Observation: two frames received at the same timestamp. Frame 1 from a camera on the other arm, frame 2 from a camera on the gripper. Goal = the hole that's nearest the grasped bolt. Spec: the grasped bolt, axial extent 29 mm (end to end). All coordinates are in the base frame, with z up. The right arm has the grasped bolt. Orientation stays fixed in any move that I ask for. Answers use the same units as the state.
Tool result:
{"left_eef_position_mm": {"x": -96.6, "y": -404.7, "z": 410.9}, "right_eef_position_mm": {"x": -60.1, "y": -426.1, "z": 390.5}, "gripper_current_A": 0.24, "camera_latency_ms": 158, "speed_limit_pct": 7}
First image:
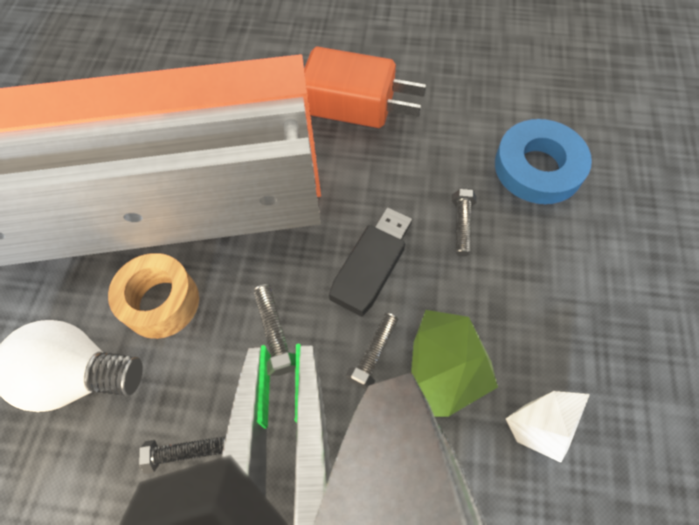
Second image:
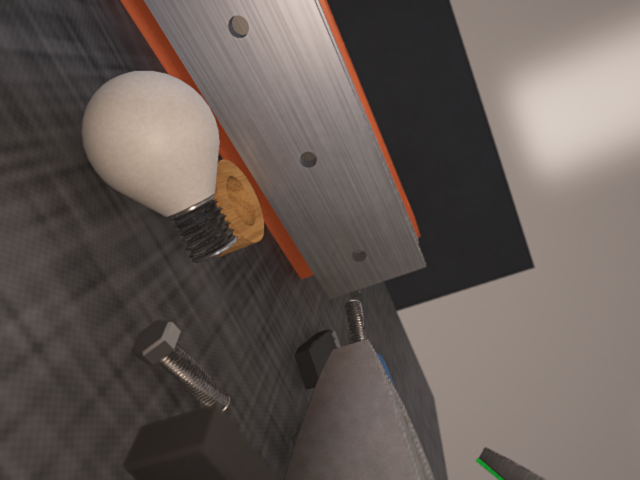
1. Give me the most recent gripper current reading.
0.24 A

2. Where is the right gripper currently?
{"x": -60.1, "y": -426.1, "z": 390.5}
